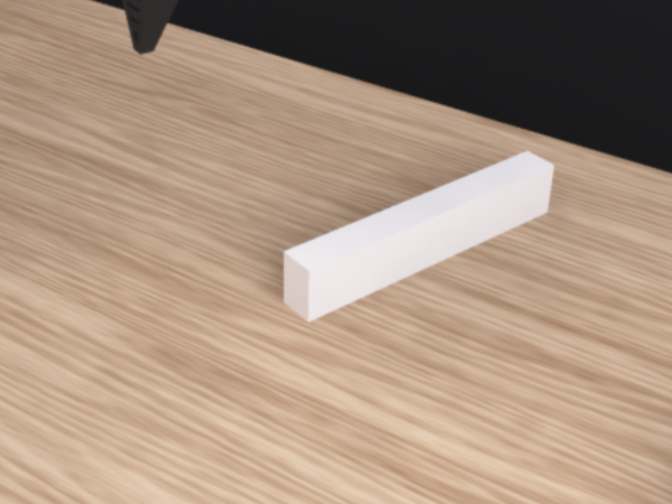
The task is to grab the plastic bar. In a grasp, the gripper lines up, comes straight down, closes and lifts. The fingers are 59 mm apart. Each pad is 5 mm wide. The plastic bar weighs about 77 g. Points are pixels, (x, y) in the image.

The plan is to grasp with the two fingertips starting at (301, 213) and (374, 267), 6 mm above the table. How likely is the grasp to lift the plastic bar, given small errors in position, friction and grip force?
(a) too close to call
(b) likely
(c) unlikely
c
